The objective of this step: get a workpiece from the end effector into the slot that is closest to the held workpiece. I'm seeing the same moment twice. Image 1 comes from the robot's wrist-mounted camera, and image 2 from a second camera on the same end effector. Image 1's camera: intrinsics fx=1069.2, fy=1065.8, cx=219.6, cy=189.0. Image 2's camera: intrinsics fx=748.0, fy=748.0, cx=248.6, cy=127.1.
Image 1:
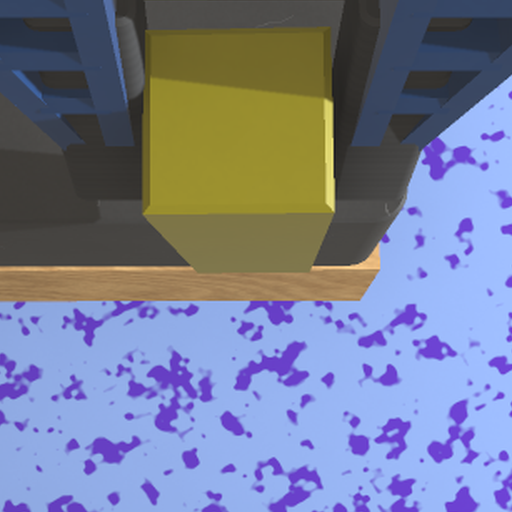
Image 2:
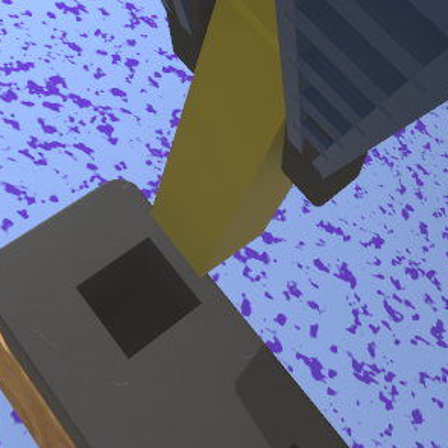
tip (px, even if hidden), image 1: (253, 218)
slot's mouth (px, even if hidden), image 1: (248, 135)
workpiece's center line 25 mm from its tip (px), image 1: (249, 195)
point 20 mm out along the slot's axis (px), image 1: (249, 99)
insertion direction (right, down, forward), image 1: [0.01, 0.24, 0.97]
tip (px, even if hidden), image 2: (206, 225)
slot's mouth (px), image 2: (139, 295)
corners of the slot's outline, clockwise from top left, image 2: (75, 287), (148, 236), (201, 303), (128, 359)
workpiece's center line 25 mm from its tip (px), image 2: (231, 171)
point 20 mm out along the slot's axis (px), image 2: (141, 263)
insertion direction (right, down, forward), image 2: [-0.15, 0.51, 0.85]
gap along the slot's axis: 13 mm
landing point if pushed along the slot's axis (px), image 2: (200, 248)
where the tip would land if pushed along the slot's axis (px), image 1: (251, 234)
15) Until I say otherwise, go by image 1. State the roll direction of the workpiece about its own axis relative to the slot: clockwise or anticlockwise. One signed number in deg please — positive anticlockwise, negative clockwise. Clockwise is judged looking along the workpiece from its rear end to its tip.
0
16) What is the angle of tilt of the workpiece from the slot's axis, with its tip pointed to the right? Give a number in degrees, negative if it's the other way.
+2
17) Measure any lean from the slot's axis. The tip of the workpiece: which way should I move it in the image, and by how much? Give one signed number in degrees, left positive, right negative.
2°
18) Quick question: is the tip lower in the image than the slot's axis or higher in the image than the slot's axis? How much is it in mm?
18 mm lower
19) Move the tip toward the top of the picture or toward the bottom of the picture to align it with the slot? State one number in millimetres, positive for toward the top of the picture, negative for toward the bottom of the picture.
+18
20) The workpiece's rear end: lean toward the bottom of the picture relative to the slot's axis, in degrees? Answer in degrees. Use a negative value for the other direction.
+5
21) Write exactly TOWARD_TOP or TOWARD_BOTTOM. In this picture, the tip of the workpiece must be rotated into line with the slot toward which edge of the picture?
TOWARD_BOTTOM
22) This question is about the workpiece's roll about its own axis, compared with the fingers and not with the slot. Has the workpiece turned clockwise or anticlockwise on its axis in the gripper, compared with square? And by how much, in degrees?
0°
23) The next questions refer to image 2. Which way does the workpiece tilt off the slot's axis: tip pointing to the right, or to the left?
left
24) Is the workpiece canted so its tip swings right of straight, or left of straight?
Left
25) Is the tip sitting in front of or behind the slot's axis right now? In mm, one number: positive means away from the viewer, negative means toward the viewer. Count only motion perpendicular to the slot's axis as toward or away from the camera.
+13
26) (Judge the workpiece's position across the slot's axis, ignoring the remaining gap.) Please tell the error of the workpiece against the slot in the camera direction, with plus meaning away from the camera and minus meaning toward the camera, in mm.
+13 mm
